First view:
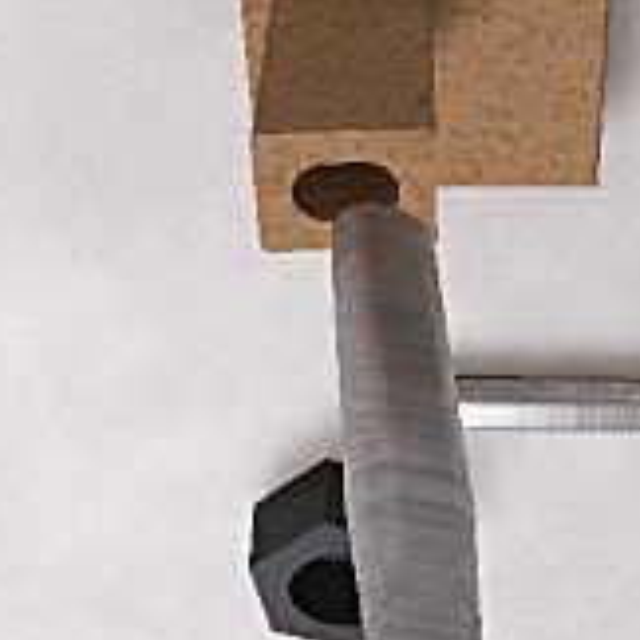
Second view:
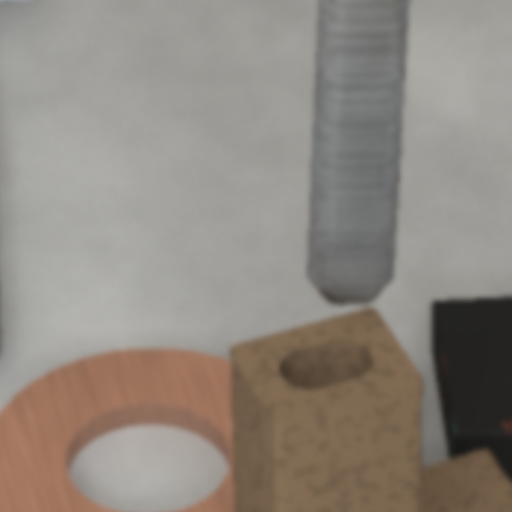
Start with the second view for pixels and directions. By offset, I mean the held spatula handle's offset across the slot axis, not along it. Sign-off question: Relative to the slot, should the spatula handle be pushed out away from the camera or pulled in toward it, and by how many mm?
In toward the camera, 4 mm
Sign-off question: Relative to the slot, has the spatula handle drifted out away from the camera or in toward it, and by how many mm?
Out away from the camera, 4 mm
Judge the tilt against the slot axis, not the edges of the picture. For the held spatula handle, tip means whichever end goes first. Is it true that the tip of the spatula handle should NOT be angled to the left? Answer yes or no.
yes
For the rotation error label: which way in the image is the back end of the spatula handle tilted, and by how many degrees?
Right, 2°
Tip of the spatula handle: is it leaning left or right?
Left.
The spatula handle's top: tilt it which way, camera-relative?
Toward the camera.
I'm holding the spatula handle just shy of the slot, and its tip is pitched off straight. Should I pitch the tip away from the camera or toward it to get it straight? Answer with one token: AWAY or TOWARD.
AWAY
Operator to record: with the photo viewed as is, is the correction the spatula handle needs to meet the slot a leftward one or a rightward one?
Leftward
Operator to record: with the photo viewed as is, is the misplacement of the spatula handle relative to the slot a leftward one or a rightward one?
Rightward
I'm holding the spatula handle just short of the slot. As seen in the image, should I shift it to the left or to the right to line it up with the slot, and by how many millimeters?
To the left, 3 mm
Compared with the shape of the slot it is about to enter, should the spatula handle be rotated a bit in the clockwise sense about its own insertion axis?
No
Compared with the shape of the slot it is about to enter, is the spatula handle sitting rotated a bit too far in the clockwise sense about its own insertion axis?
Yes
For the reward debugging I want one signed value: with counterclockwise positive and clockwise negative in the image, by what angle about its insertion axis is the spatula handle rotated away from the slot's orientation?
-19°
